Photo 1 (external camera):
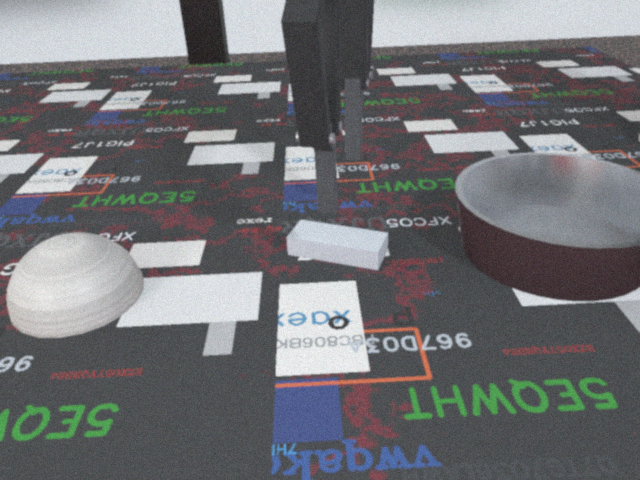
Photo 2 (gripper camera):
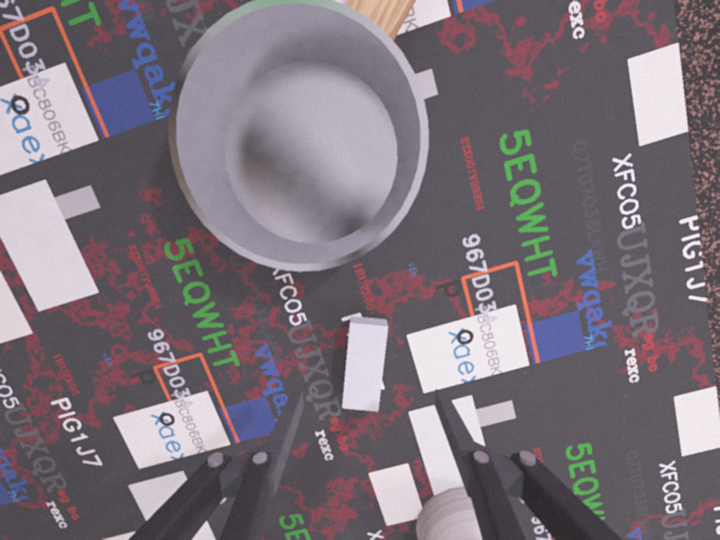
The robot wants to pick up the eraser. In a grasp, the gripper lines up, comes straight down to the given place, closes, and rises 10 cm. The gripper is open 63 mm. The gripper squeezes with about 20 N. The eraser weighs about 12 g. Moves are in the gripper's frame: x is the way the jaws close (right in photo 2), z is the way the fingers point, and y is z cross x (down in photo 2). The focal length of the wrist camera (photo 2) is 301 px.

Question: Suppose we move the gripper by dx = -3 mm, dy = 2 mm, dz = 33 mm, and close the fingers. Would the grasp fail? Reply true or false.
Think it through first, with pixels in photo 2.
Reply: Open fingertips: (309, 369) and (416, 367)
Their height above the table: 14 mm
Way in: clear.
Between the pads: nothing. They close 2 mm short of it.
Answer: true
